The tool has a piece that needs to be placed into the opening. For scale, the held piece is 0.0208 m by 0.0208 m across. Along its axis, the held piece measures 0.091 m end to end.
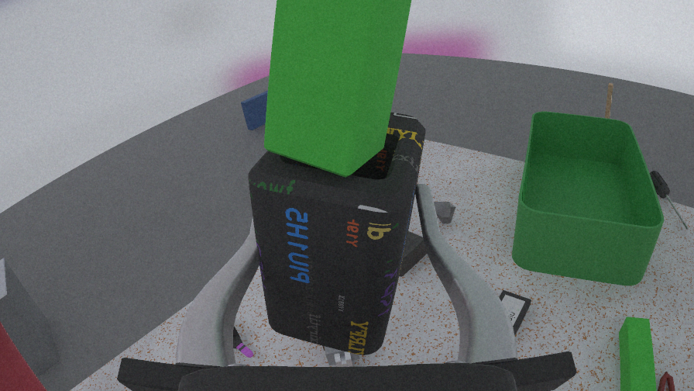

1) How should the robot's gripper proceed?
Tilt the piece's rear end 6° left and 6° towards the camera, pivoting on its leading end. Twist it 11° counterclockwise, as seen from its rear end. Move the piece 4.4 mm right and 6.2 mm away from the camera. Then push it straight in.
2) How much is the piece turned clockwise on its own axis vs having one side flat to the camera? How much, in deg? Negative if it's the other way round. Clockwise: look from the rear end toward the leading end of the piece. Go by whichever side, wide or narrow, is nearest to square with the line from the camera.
25
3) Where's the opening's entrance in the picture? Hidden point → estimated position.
[345, 144]
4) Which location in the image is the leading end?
[326, 149]
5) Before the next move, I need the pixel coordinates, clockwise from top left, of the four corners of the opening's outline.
[315, 118], [400, 132], [384, 178], [280, 160]
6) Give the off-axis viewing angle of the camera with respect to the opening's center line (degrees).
62°
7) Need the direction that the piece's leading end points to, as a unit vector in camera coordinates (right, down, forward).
[-0.14, 0.87, 0.48]
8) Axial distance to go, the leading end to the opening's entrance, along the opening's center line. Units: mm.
1.8 mm
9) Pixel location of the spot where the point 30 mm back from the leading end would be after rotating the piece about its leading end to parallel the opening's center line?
[329, 16]
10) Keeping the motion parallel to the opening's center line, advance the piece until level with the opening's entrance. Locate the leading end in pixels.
[326, 156]
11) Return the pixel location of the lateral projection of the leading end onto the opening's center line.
[345, 137]
